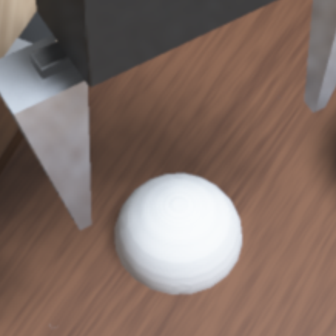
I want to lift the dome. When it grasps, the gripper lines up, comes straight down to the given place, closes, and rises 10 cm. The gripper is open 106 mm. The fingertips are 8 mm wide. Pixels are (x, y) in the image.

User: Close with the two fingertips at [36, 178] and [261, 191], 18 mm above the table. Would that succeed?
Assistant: No.
